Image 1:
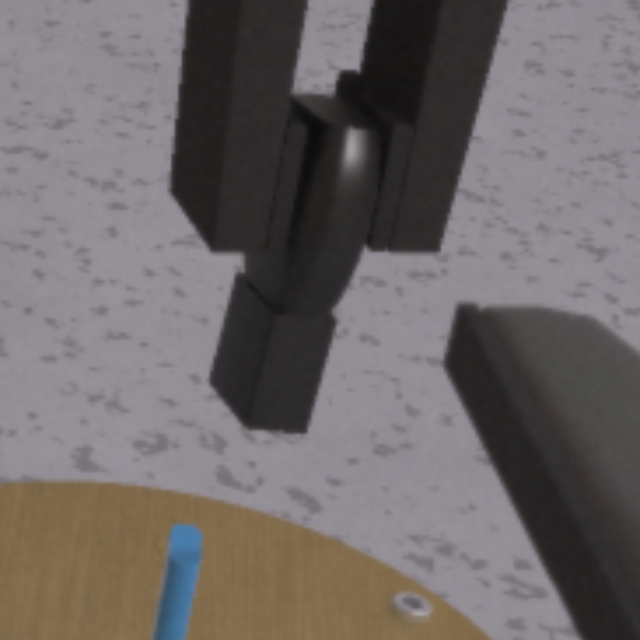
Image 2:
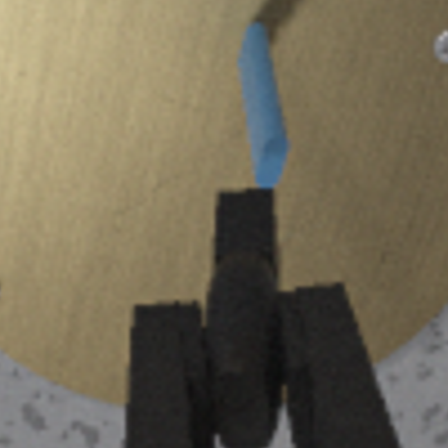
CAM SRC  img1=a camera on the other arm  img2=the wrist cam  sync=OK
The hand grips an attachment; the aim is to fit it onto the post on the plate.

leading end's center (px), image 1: x=256, y=408
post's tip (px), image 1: x=185, y=544
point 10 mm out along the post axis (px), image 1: x=199, y=476
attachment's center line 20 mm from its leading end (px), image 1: x=296, y=254
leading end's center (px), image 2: x=249, y=226
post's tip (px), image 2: x=271, y=162
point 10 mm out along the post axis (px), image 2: x=277, y=194
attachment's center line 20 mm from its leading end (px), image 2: x=245, y=318
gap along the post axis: 20.5 mm
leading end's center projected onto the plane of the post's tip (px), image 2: x=239, y=157
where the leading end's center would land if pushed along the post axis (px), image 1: x=226, y=550
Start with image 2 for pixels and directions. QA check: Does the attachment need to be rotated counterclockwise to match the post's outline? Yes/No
No
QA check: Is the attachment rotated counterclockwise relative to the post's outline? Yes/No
Yes
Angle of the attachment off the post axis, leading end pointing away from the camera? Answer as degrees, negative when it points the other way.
-6
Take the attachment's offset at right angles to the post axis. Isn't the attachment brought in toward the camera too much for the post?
Yes
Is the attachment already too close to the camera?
Yes
